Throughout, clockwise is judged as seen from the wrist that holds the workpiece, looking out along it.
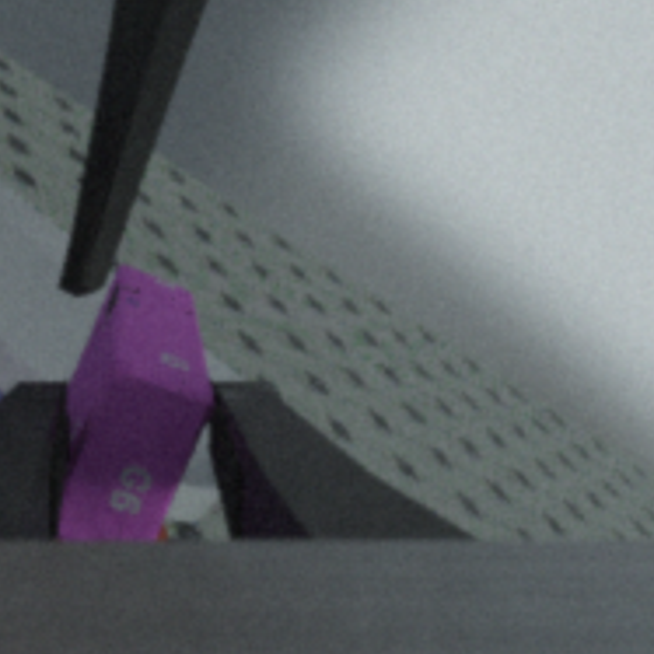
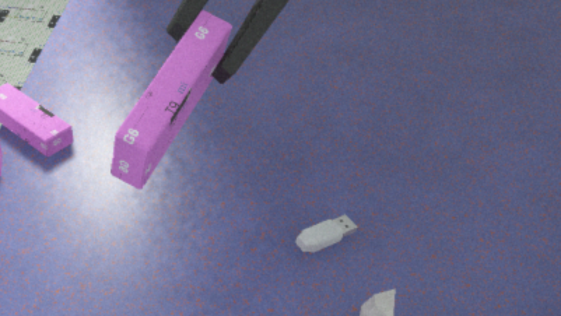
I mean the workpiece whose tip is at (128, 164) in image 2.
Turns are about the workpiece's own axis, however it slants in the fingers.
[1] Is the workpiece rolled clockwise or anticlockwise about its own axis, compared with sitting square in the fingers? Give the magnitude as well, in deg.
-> 22 deg clockwise
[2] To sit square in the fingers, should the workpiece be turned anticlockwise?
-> Yes
